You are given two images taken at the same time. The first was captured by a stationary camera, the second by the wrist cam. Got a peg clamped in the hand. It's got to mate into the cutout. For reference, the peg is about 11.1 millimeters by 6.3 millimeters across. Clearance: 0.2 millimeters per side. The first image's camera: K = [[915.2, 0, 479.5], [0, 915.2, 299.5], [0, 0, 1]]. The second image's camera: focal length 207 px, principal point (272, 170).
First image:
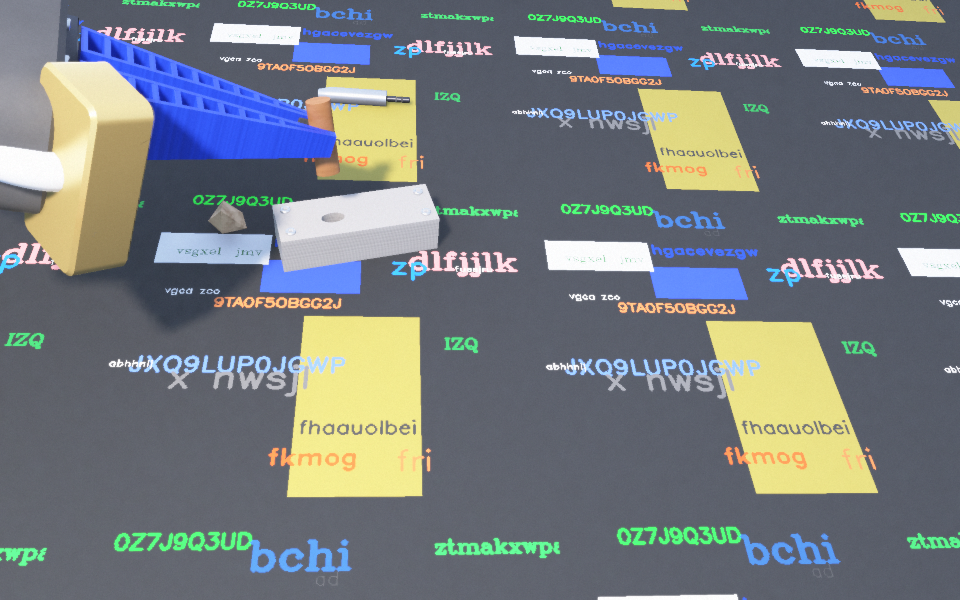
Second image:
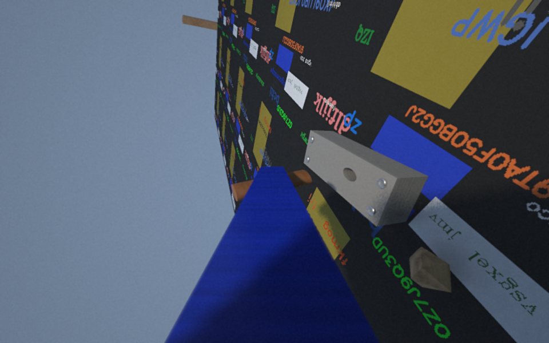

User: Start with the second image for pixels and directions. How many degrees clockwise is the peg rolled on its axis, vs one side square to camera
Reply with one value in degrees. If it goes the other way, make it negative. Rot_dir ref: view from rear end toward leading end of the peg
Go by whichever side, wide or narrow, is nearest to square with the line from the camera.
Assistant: +33

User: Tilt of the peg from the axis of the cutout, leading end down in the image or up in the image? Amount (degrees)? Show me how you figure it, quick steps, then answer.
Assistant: Leading end at (306, 176)
30 mm back along its center line: (250, 188)
If it were straight, that would be at (249, 179)
The difference has a component of 9.6 px down in the image
At about 2.15 px/mm, that's 9.6 / 2.15 = 4.5 mm
Its rear end leans asin(4.5 / 30) = 9° that way, so its leading end points up in the image
Answer: 9° up

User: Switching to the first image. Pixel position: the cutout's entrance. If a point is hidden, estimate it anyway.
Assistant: (333, 217)

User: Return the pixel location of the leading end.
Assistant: (328, 172)

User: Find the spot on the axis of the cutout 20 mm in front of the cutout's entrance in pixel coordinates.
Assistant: (331, 186)

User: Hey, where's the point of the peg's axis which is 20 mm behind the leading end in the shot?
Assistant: (322, 135)

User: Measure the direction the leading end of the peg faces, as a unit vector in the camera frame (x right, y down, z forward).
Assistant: [0.02, 0.75, 0.66]

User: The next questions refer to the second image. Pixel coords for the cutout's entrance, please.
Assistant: (349, 174)

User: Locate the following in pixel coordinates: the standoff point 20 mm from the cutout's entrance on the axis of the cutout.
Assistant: (319, 175)

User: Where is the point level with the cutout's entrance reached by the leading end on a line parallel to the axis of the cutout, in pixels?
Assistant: (351, 174)

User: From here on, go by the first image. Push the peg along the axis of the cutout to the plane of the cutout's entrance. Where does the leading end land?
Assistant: (330, 218)

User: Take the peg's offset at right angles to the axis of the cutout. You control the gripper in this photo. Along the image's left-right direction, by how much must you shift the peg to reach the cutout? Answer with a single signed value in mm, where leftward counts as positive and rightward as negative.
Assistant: -1.1 mm

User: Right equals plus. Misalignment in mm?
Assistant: -1.1 mm
